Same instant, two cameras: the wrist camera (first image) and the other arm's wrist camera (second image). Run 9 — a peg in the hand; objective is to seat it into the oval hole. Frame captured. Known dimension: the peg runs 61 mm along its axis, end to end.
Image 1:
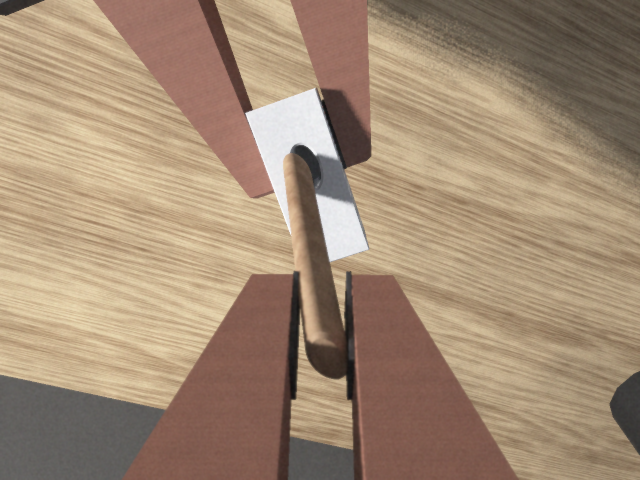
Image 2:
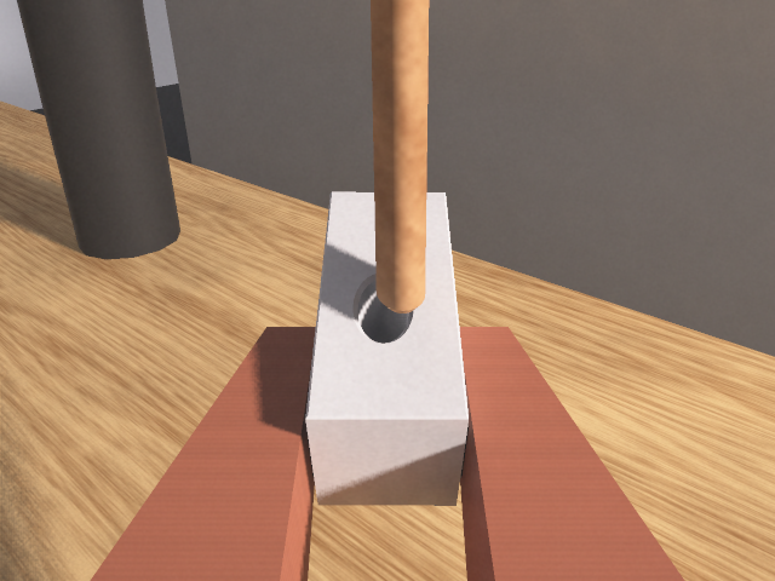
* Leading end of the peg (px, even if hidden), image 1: (297, 171)
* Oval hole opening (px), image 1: (306, 167)
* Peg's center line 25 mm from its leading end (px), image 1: (306, 228)
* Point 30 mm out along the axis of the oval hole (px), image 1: (300, 191)
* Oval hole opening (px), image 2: (383, 306)
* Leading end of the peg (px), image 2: (400, 296)
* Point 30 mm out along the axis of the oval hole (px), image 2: (382, 80)
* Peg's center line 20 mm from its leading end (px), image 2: (400, 132)
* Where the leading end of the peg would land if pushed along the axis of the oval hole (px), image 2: (400, 306)
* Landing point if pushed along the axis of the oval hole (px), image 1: (297, 170)

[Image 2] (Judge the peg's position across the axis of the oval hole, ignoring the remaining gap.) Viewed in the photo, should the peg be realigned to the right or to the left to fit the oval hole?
Left

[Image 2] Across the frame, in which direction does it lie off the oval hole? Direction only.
right

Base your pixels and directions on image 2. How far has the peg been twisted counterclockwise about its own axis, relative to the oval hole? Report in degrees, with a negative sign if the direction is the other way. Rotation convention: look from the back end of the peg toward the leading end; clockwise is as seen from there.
4

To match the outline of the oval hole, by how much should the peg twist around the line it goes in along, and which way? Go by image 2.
Clockwise, 4°.

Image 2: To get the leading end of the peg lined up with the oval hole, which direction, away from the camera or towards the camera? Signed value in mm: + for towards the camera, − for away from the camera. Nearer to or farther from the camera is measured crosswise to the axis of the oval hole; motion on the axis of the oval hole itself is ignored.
-0.1

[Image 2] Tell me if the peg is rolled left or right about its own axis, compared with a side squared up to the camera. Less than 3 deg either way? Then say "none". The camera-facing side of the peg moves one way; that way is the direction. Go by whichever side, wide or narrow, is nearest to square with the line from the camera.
Right

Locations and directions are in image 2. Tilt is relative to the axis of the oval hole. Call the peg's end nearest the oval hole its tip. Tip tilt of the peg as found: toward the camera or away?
As found, the tip is tilted 20° toward the camera.

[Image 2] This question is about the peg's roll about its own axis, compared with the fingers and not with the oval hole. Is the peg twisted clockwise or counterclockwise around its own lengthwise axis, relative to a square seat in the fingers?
Counterclockwise

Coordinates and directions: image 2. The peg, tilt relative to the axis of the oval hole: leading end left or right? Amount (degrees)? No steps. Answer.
1 deg right
